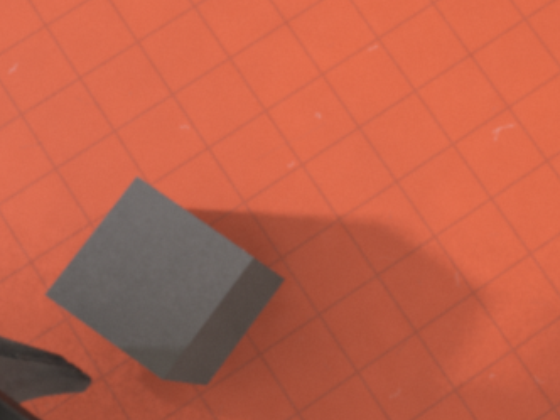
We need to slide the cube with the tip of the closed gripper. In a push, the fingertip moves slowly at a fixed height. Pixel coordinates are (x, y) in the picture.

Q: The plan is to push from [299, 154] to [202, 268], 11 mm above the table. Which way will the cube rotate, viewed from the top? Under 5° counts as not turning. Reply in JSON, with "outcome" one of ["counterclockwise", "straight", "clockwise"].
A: {"outcome": "straight"}
